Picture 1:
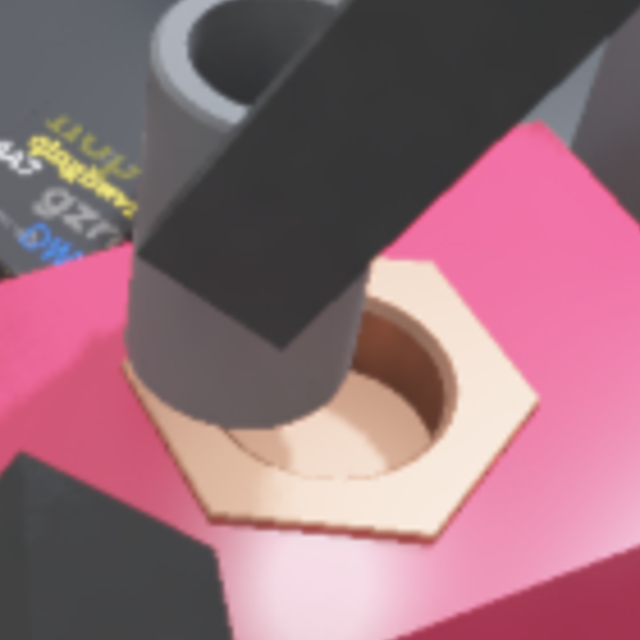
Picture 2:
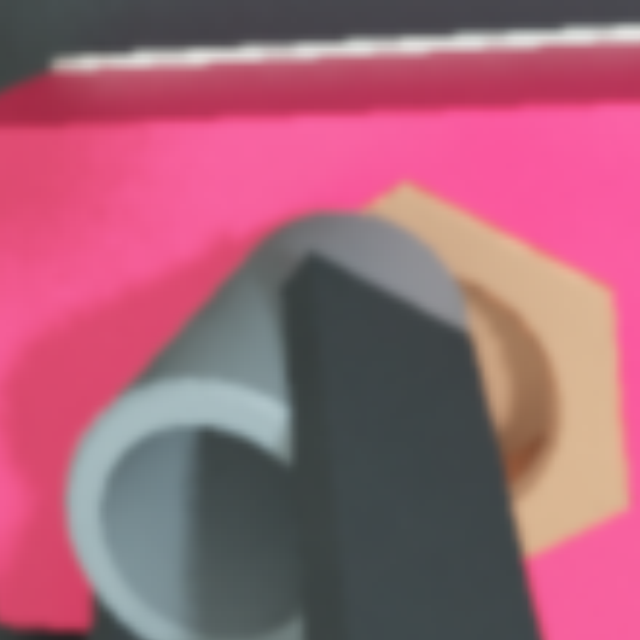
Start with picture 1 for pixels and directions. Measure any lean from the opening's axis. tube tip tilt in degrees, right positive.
-3
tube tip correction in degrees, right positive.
3
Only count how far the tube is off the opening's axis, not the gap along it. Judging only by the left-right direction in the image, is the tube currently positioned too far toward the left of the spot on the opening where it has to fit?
Yes
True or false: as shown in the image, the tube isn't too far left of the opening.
False
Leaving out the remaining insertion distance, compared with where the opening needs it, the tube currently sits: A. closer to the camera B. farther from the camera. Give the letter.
B
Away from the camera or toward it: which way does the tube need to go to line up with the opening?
toward
